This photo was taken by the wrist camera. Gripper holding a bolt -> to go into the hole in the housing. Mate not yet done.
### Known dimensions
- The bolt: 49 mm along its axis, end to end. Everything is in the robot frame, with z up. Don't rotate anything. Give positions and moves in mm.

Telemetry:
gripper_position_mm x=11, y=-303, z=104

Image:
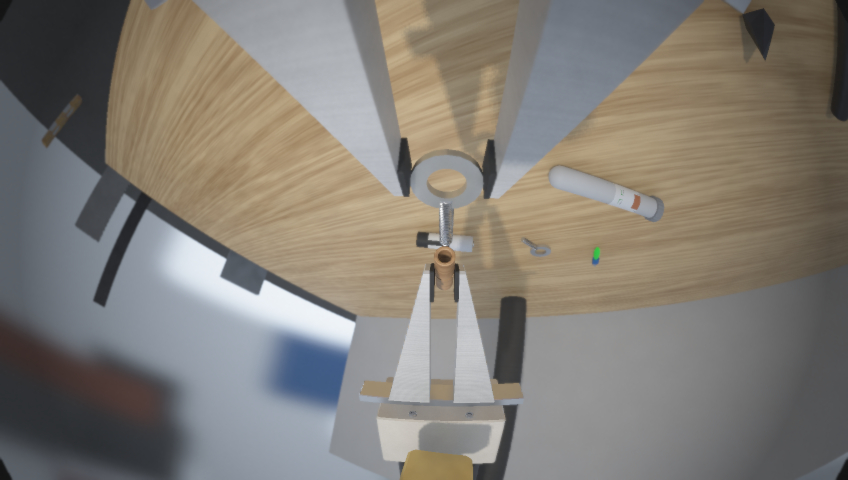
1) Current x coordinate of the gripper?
11

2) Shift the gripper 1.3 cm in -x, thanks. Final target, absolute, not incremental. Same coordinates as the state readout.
x=-2, y=-303, z=104
